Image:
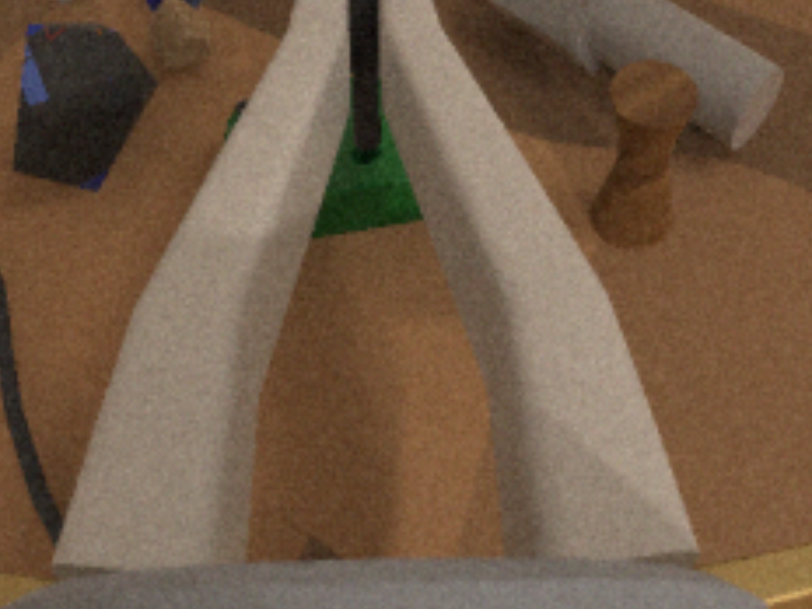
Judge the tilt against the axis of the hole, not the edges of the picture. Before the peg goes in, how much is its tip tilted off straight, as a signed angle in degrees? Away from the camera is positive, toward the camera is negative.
-7.7°
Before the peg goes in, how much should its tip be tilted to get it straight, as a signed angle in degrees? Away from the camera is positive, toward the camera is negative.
+7.7°
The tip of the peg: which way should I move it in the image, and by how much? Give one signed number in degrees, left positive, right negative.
-7.6°
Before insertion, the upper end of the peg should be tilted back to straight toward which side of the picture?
Left
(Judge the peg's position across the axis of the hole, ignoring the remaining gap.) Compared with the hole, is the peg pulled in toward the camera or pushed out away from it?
Pulled in
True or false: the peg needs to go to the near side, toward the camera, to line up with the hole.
False
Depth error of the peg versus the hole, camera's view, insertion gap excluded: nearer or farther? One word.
nearer
